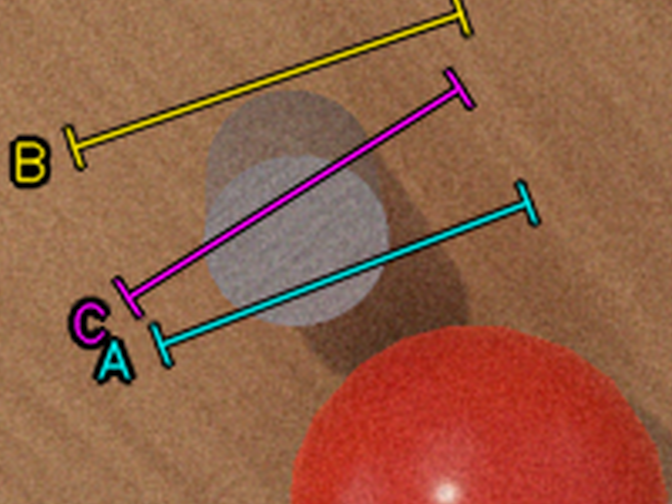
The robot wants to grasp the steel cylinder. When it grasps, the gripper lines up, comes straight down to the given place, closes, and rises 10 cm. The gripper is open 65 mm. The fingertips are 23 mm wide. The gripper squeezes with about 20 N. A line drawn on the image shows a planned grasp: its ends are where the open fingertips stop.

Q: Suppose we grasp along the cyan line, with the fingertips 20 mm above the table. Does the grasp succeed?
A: Yes
